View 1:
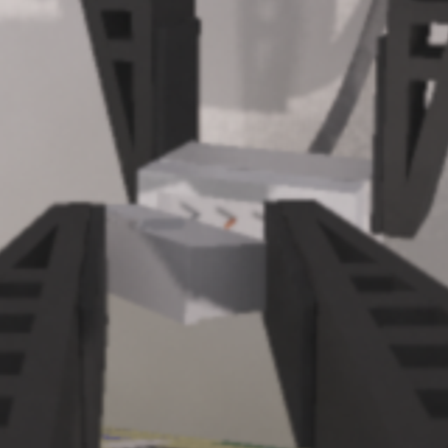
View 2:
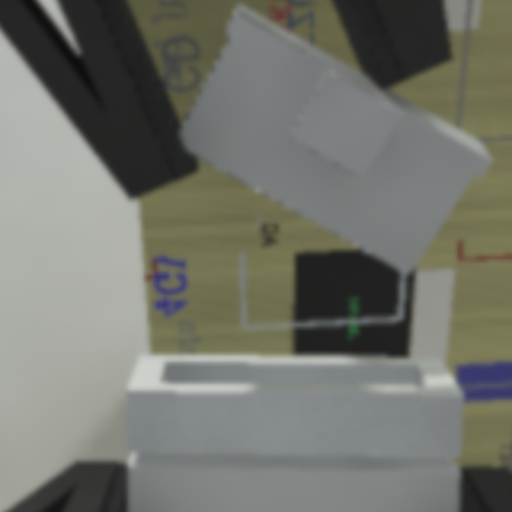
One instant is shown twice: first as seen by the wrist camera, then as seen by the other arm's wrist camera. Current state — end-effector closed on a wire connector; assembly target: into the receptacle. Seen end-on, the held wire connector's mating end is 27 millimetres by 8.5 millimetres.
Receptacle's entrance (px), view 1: (241, 231)
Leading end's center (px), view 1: (199, 253)
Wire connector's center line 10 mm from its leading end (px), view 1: (140, 257)
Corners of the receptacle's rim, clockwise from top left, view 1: (156, 191), (334, 212), (332, 274), (156, 249)
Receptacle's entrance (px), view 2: (292, 373)
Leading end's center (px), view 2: (292, 200)
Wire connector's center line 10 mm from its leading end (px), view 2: (342, 116)
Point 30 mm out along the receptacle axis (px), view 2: (297, 89)
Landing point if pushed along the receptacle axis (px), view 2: (288, 379)
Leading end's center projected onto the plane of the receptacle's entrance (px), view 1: (244, 216)

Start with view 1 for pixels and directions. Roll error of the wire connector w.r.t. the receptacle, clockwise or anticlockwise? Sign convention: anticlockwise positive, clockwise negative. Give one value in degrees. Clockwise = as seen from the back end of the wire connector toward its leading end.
0

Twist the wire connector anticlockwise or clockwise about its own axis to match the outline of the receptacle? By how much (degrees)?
0°

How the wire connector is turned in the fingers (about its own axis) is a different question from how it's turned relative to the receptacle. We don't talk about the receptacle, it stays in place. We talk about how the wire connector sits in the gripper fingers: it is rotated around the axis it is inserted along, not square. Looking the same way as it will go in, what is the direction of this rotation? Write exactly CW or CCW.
CW

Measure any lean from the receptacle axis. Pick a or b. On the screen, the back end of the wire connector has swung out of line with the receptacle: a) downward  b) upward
b

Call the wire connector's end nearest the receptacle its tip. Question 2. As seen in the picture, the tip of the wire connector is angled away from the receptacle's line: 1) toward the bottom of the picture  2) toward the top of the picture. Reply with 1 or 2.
1

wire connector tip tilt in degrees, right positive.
29

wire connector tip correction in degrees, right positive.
-29

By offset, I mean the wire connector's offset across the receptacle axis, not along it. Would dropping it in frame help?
Yes

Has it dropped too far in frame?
No

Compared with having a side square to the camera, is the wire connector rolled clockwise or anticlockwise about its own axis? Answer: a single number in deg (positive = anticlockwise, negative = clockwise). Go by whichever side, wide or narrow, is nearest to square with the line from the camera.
-14

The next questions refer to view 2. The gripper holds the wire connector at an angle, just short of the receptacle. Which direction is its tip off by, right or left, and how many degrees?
Left, 29 degrees

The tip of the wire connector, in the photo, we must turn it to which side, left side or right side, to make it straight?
right
